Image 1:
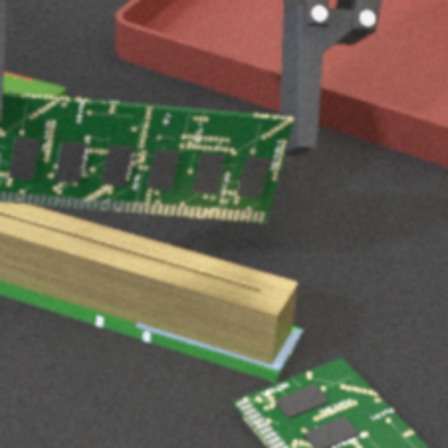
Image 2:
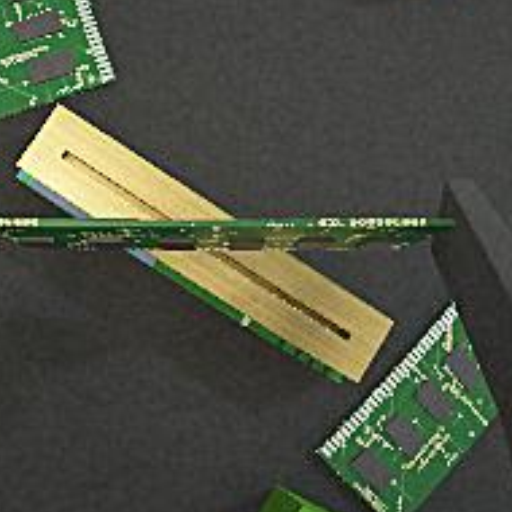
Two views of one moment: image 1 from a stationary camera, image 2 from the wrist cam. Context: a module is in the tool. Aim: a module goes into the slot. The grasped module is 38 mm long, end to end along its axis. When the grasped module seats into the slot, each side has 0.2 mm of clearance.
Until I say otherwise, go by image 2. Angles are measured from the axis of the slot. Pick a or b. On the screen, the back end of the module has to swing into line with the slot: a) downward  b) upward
a
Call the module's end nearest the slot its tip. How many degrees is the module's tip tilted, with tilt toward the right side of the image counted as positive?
7°
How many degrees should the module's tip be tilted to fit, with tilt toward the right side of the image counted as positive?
-7°
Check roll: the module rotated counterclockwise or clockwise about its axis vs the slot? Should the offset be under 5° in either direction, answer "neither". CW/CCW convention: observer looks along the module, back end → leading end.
Counterclockwise
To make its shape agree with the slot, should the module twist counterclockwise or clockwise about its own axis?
Clockwise
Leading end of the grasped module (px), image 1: (126, 211)
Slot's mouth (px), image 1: (124, 249)
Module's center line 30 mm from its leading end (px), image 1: (145, 128)
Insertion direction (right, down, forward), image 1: [-0.03, 0.92, 0.39]
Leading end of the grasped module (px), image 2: (215, 246)
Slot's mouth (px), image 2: (208, 248)
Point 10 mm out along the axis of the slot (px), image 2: (213, 247)
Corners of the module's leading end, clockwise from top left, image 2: (39, 242), (391, 242), (391, 248), (39, 248)
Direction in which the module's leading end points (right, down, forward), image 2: [0.00, 0.20, 0.98]
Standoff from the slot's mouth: 14 mm
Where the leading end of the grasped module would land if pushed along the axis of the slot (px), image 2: (209, 248)
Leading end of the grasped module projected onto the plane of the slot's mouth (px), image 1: (124, 250)
